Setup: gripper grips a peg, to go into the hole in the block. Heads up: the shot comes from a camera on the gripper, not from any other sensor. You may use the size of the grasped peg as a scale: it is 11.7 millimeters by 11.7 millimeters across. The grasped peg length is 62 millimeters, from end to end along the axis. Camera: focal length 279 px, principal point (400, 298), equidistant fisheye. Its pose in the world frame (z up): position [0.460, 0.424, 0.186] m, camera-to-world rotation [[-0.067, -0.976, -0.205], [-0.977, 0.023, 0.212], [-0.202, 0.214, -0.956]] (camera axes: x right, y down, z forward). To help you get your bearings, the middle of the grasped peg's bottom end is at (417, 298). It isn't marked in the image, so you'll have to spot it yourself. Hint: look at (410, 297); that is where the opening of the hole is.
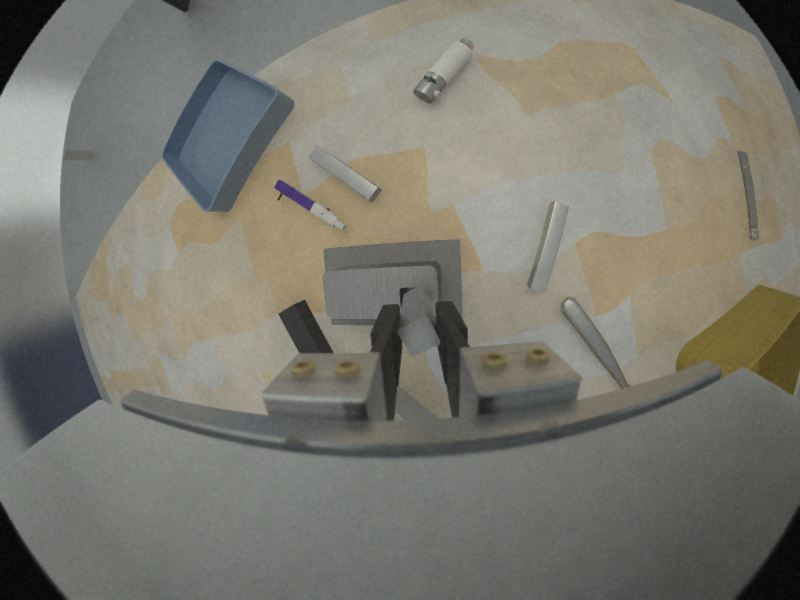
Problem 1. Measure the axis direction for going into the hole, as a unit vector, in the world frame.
[0.00, 0.00, -1.00]
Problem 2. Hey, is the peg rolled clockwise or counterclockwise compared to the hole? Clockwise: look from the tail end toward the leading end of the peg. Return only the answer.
Counterclockwise
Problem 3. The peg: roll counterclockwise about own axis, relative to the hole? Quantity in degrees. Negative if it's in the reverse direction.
24.2
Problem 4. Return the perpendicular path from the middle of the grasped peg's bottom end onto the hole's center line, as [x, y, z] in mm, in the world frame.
[-0.5, 4.8, 0.0]
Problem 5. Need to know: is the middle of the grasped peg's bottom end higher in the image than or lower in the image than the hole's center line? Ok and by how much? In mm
Higher, 0.9 mm
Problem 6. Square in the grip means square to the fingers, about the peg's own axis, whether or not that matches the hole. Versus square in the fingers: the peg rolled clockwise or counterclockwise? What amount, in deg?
Counterclockwise, 24.2 deg
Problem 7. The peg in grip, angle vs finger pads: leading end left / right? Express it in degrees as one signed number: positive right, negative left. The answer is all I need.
0.0
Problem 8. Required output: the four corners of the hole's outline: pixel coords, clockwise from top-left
(399, 287), (420, 287), (421, 308), (400, 308)
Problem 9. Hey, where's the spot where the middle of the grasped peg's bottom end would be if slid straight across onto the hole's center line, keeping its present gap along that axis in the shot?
(408, 299)
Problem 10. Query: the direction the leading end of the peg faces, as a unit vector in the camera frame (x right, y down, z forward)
[0.04, -0.22, 0.98]
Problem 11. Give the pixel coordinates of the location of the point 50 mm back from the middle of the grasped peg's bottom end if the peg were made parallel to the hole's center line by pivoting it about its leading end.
(398, 325)
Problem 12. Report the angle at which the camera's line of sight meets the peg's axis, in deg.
12.6 deg
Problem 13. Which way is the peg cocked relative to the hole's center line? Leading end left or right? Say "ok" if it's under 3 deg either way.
Left
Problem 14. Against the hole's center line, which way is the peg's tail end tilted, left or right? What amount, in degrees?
Right, 9.1 deg
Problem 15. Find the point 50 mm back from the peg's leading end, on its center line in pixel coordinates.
(418, 326)
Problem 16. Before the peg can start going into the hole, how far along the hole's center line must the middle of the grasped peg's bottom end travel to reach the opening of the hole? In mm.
4.4 mm
